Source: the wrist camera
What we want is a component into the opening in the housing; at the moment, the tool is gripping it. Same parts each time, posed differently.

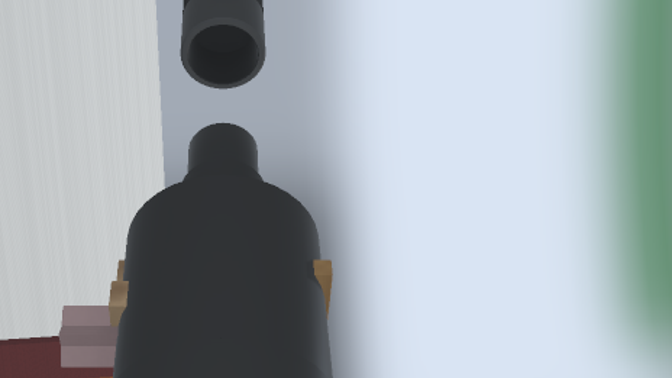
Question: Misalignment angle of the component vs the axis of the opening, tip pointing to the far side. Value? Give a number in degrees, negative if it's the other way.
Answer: 0
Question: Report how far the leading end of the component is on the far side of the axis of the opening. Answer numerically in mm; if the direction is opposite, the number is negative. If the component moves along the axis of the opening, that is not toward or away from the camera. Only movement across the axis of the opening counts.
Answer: 0.0
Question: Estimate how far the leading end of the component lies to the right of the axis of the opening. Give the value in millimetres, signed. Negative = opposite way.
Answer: 0.0
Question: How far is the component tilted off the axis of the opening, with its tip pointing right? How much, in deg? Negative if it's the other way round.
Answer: 0
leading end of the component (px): (222, 148)
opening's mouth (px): (223, 55)

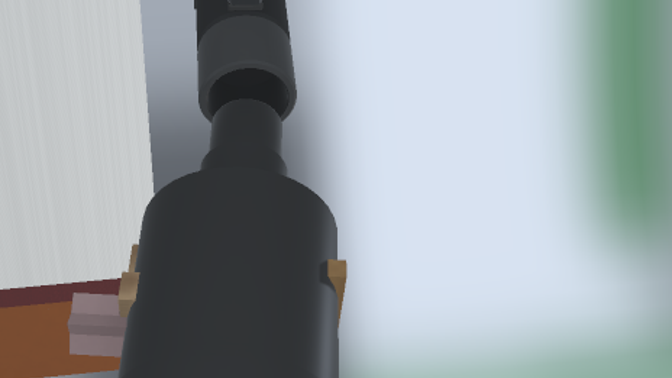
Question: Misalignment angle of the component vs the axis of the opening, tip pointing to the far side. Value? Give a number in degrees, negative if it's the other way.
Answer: 0
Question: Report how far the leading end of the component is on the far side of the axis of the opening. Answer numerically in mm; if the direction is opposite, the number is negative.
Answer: 3.1
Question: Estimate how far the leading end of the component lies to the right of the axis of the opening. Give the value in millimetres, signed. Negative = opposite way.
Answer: -0.4
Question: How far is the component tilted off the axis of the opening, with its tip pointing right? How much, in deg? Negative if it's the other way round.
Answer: 6
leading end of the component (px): (247, 123)
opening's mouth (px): (247, 99)

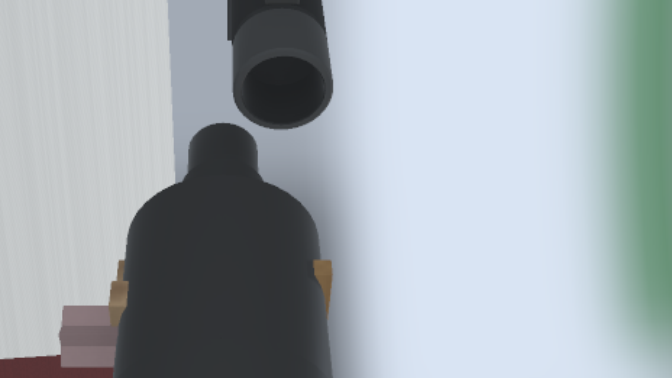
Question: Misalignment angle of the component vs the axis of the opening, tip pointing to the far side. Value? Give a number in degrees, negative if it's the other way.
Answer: 0
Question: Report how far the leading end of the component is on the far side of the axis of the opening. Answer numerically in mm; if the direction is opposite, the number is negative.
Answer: 12.0
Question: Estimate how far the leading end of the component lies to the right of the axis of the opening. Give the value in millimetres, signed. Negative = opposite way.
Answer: -10.9
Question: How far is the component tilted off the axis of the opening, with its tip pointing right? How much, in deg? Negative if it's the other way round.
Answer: 0
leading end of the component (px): (222, 148)
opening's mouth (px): (283, 91)

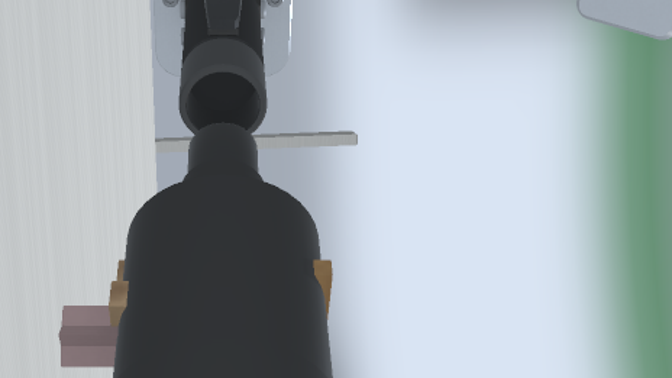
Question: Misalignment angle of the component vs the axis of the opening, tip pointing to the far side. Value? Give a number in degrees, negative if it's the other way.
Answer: -10
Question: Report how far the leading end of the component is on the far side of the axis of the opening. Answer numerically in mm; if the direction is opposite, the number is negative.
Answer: 0.0
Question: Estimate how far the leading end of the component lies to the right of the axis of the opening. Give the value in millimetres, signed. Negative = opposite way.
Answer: 0.0
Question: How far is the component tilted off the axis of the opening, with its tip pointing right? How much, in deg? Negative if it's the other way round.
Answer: 0
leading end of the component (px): (222, 148)
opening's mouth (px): (222, 105)

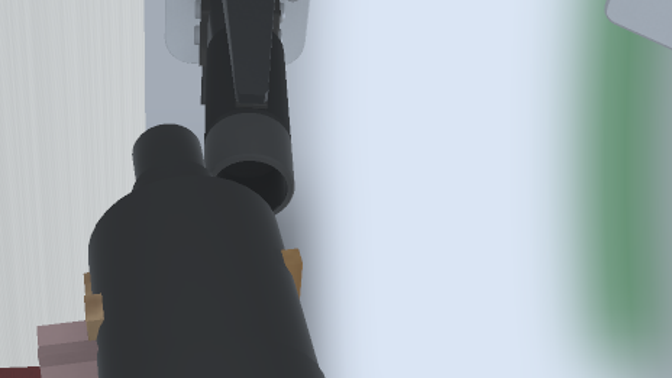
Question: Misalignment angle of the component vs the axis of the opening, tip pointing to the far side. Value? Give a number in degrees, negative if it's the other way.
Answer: 0
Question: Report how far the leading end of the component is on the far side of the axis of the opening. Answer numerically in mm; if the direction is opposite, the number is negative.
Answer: -11.2
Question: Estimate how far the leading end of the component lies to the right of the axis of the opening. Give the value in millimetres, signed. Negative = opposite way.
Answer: -15.4
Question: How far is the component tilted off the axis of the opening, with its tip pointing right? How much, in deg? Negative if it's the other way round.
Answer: -9
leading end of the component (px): (166, 149)
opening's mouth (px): (249, 190)

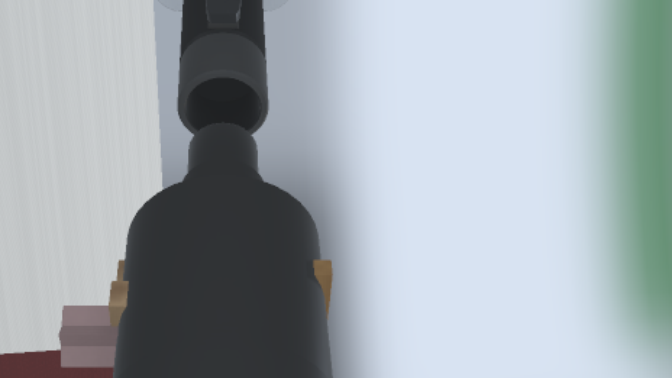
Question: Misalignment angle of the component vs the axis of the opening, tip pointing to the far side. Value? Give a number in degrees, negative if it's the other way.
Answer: 0
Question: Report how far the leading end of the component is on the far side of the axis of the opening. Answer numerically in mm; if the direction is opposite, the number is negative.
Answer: 0.1
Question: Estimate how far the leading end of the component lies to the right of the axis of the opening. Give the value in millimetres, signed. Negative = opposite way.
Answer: 0.0
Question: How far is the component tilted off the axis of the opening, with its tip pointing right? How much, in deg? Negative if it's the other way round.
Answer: 0
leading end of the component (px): (222, 148)
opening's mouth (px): (222, 108)

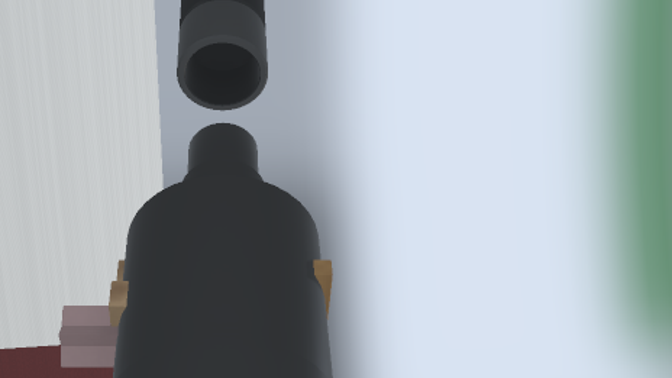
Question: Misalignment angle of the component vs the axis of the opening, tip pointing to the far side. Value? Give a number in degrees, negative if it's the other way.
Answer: 0
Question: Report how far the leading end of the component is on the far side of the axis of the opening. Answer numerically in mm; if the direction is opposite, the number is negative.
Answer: 4.8
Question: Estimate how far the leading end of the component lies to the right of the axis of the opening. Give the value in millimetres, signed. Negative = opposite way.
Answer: 0.1
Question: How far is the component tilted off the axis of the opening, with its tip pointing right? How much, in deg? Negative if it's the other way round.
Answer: 0
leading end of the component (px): (222, 148)
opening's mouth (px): (222, 75)

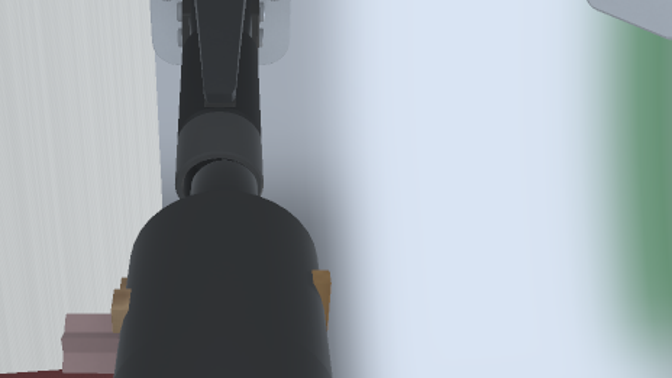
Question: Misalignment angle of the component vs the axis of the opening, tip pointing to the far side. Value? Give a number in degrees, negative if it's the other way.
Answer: 9
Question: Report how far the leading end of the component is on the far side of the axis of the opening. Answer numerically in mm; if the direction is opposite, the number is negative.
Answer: -5.5
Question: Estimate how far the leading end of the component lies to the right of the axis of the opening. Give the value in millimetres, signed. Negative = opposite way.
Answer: 1.0
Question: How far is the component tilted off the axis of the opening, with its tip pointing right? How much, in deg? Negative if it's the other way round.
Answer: 0
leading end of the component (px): (224, 187)
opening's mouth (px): (219, 186)
